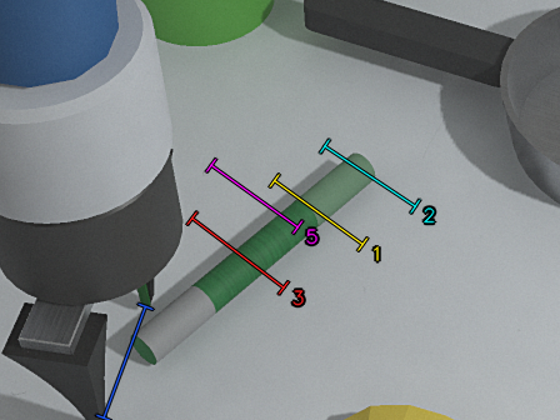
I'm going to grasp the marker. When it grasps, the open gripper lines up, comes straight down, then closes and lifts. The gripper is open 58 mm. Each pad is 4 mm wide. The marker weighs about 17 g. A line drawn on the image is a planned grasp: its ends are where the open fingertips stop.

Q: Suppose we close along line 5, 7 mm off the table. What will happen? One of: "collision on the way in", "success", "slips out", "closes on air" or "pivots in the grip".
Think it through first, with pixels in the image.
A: Open fingertips: [211, 165] and [297, 227]
Way in: a finger hits the marker at [294, 218].
Answer: collision on the way in
